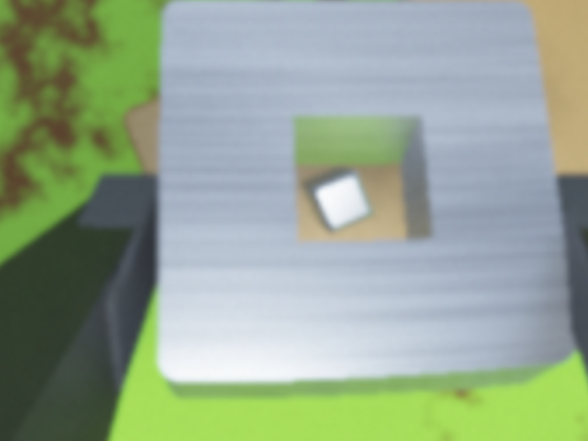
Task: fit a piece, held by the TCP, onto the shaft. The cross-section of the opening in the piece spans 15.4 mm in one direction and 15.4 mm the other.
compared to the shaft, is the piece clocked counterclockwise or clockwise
clockwise

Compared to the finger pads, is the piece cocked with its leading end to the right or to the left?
left

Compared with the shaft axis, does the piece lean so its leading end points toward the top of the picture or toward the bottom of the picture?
down

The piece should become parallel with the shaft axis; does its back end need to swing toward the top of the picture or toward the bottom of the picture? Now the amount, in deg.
20.6° down
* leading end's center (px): (346,219)
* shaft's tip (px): (342,202)

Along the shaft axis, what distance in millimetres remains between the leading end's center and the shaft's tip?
Can't tell exactly when looking along the axis: about 15 to 33 mm. A side view would settle it.
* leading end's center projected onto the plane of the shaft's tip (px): (330,208)
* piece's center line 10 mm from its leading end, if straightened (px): (353,225)
